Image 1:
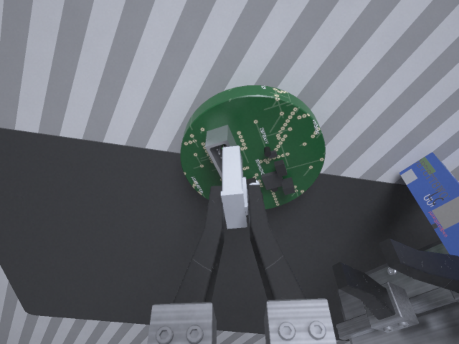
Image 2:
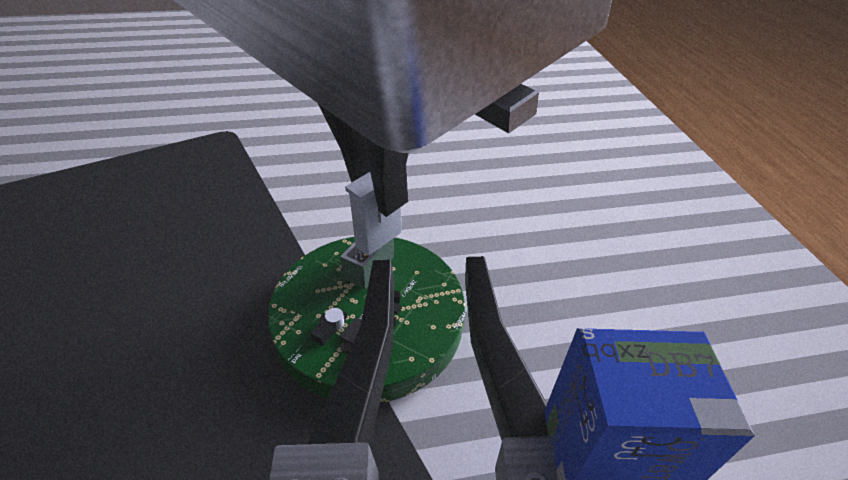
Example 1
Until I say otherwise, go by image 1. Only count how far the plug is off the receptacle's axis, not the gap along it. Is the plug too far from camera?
No
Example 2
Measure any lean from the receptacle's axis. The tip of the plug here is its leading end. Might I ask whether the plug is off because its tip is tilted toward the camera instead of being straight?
Yes
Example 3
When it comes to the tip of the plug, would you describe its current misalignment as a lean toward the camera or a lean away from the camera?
Toward
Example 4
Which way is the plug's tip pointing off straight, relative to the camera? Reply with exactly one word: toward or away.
toward
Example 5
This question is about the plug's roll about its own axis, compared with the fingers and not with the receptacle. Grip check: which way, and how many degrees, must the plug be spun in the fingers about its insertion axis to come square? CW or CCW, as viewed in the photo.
CW 4.2°
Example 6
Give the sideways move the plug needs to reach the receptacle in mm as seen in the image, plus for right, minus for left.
-4 mm
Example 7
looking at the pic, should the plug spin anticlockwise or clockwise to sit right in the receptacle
anticlockwise
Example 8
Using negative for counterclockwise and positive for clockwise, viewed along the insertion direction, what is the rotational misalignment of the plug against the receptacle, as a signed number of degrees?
+14.2°
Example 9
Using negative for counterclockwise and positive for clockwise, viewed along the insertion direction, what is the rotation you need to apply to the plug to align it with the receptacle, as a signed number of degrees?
-14.2°
